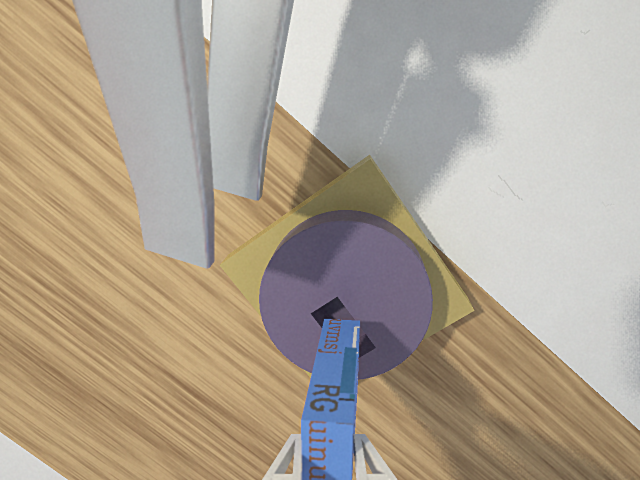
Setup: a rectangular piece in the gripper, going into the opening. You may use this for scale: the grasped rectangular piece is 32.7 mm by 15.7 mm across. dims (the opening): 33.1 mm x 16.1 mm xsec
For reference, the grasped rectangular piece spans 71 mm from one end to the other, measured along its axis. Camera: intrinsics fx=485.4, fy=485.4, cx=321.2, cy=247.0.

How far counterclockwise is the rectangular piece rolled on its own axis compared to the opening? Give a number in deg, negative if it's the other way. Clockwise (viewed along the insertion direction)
-36

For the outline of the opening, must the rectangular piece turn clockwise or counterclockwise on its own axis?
counterclockwise

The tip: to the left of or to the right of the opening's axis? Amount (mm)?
0.2 mm left

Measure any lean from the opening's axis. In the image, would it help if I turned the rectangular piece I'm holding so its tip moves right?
No

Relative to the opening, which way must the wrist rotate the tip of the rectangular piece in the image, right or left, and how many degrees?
Left, 2 degrees

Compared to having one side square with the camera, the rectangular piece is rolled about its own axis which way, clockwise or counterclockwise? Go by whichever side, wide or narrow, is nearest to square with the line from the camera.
counterclockwise
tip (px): [341, 352]
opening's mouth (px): [343, 330]
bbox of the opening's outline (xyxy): [310, 296, 376, 363]
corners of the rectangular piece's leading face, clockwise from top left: [324, 318], [359, 320], [357, 385], [323, 383]
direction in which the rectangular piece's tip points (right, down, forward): [0.10, -0.29, 0.95]
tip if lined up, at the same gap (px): [341, 352]
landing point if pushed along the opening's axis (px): [343, 330]
